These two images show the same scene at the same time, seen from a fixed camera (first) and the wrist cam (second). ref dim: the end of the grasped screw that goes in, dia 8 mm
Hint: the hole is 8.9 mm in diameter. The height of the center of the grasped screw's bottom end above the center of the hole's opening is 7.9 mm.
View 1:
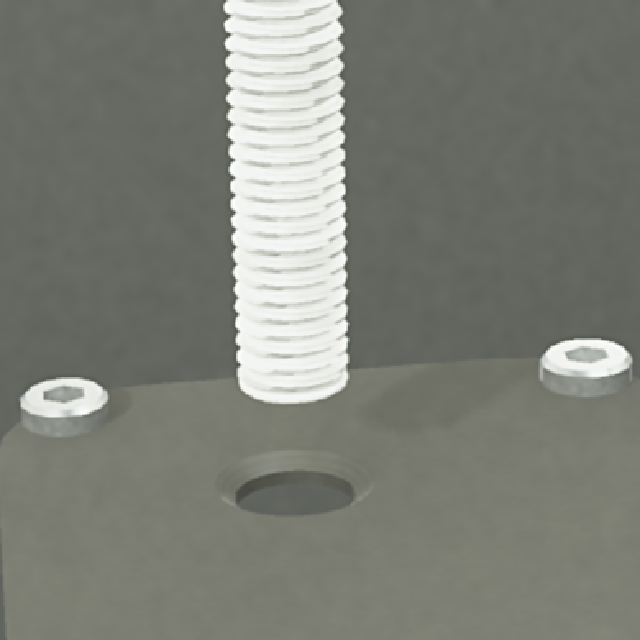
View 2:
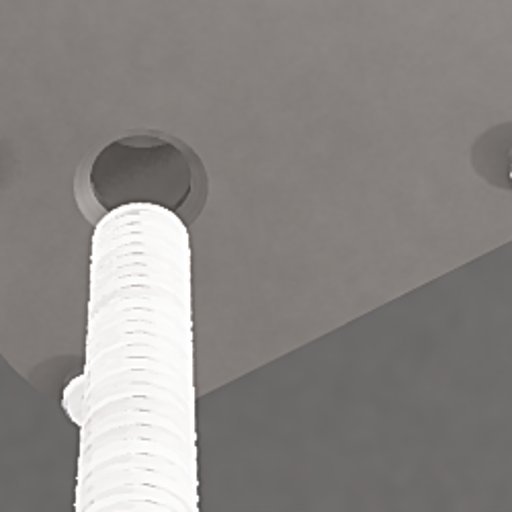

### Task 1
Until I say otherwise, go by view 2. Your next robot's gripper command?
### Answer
It's lined up and straight, so guide it straight in.
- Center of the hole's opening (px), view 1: (294, 482)
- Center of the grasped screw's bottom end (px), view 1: (293, 383)
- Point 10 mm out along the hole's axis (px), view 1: (290, 356)
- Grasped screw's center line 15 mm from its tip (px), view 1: (287, 186)
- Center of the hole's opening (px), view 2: (140, 186)
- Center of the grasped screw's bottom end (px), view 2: (141, 241)
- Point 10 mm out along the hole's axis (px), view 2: (139, 259)
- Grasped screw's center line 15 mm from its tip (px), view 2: (138, 369)
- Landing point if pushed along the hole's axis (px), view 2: (142, 184)
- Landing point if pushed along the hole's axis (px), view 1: (296, 483)
